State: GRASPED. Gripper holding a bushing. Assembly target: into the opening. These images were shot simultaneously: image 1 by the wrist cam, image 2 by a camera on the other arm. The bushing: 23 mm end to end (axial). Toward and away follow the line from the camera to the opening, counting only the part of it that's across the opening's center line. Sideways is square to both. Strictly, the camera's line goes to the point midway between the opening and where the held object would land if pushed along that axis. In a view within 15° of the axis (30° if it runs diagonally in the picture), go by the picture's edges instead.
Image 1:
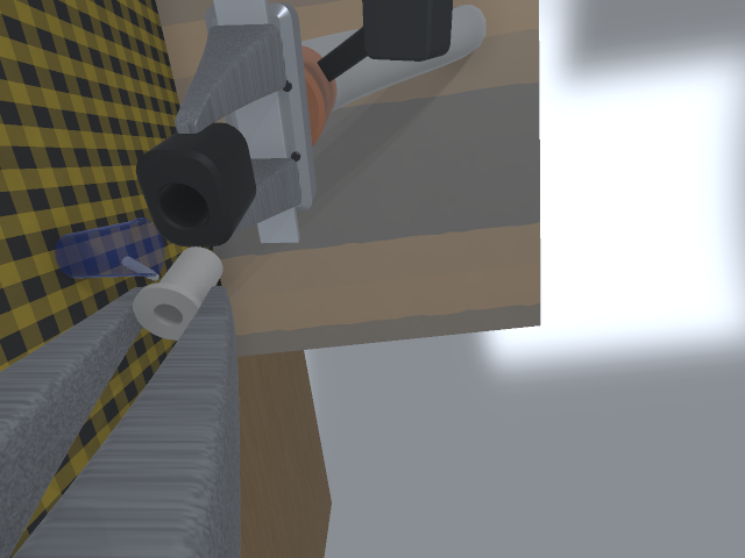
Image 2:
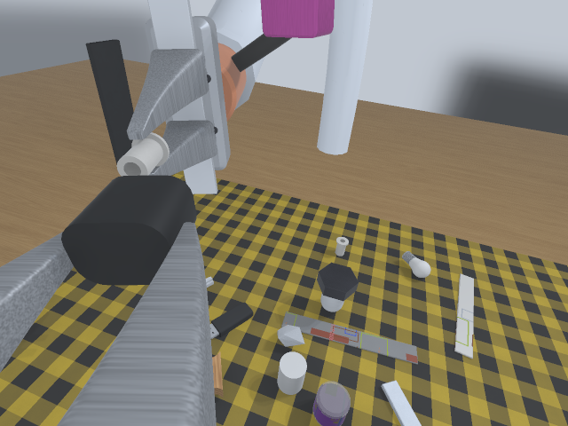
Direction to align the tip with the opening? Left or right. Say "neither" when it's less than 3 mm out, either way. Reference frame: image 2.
Right
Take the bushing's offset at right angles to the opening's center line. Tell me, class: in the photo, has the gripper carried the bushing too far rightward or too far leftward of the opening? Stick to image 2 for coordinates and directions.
It has carried it too far leftward.
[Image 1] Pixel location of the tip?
(201, 265)
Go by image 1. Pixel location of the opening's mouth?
(182, 207)
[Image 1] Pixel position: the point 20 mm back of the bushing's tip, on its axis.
(172, 308)
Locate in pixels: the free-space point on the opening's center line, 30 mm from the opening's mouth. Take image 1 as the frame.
(134, 260)
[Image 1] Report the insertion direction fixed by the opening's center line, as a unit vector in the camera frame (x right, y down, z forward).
[0.02, -0.57, 0.82]
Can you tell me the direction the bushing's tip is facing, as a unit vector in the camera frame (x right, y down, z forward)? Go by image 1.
[0.02, -0.57, 0.82]
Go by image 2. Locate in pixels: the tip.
(132, 169)
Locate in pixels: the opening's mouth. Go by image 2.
(152, 204)
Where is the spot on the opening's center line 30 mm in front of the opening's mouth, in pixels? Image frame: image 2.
(174, 170)
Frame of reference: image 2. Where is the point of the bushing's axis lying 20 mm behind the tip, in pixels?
(149, 151)
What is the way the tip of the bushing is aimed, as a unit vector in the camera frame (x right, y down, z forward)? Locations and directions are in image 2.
[0.00, 0.56, -0.83]
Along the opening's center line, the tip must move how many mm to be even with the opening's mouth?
14.5 mm
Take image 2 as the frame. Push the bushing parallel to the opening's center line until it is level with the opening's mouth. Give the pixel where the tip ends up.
(116, 186)
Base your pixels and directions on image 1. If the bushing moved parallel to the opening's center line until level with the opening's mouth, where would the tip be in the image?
(217, 240)
